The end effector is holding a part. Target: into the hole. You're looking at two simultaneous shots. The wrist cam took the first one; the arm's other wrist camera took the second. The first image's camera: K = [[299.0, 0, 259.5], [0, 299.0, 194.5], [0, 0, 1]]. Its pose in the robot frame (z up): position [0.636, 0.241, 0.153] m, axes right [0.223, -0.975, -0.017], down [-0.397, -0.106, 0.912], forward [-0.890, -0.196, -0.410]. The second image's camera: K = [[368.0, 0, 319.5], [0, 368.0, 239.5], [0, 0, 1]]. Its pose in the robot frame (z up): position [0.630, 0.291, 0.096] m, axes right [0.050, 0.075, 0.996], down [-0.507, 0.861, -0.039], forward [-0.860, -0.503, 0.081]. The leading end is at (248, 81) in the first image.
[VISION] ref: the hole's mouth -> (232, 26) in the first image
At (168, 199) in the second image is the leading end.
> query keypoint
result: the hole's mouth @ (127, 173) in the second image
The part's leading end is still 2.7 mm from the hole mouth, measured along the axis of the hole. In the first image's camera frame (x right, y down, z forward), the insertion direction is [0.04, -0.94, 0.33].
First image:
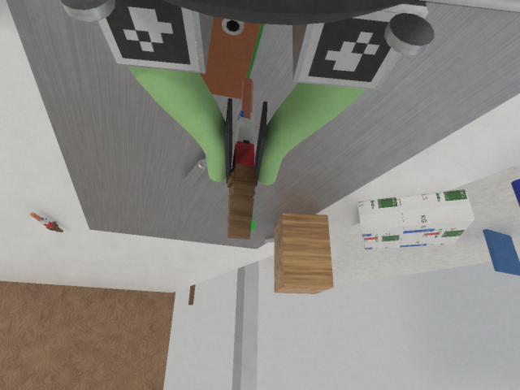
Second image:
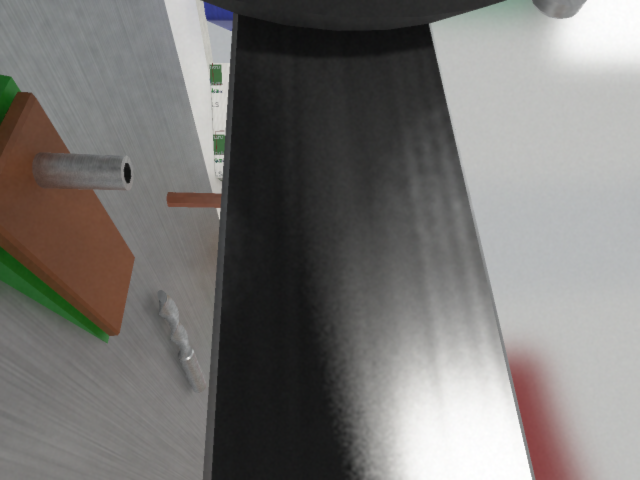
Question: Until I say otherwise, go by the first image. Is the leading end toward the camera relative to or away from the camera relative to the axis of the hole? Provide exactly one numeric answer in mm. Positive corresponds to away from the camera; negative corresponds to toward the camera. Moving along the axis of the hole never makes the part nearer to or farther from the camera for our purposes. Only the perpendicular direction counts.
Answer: 22.7
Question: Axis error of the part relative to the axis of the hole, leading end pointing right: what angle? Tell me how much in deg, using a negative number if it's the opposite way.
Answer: 0
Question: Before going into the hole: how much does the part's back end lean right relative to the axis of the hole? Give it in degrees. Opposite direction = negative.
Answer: 0
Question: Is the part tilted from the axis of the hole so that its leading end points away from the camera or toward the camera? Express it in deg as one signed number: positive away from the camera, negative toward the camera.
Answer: 0
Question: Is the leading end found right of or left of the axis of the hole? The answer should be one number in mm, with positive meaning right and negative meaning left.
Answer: 7.0
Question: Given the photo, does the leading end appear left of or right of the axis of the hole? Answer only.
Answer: right
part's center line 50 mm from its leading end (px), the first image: (241, 199)
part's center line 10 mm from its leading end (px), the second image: (205, 200)
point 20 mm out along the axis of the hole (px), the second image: (223, 176)
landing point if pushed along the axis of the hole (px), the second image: (158, 199)
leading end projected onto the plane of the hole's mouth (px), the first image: (248, 76)
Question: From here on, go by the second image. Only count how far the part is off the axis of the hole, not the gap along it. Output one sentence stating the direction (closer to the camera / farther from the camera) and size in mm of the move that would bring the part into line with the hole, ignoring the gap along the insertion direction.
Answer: Move it 23.0 mm closer to the camera.
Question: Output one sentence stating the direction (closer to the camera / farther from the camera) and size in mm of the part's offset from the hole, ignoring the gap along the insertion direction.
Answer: The part is 23.0 mm farther from the camera.
